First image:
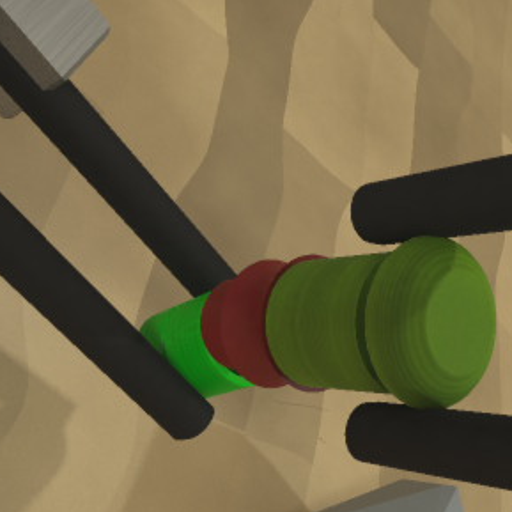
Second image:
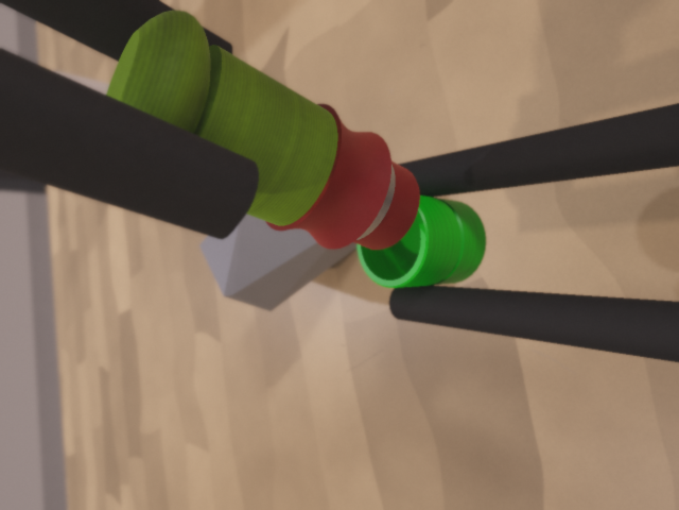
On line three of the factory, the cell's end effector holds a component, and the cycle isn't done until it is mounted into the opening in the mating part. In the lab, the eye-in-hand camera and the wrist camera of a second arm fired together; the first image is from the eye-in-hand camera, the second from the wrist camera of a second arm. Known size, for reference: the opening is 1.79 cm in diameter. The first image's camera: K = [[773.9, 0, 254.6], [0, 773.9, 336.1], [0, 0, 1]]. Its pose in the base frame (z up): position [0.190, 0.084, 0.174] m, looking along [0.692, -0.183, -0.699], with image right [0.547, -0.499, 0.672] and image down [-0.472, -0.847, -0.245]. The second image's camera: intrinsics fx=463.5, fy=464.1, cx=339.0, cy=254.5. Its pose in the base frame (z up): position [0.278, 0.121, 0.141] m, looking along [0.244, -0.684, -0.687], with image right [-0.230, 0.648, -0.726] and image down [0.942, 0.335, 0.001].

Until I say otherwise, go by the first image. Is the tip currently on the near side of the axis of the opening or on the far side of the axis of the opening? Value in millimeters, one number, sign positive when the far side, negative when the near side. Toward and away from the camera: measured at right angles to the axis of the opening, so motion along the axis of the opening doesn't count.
-8.6

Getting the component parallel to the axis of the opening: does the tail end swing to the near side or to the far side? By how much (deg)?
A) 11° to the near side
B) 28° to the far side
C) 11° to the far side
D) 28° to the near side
C

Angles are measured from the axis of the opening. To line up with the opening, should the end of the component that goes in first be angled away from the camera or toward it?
toward

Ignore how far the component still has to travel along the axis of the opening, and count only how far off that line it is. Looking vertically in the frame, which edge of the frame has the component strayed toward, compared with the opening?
The top edge

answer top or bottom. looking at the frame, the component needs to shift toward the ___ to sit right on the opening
bottom
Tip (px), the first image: (236, 324)
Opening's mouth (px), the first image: (242, 334)
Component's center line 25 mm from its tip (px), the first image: (326, 323)
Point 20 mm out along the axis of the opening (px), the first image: (315, 309)
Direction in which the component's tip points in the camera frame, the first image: [-0.61, -0.01, 0.80]
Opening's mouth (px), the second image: (388, 240)
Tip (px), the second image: (388, 209)
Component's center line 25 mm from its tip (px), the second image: (284, 160)
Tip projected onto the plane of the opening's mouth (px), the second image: (412, 211)
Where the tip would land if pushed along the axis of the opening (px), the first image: (209, 333)
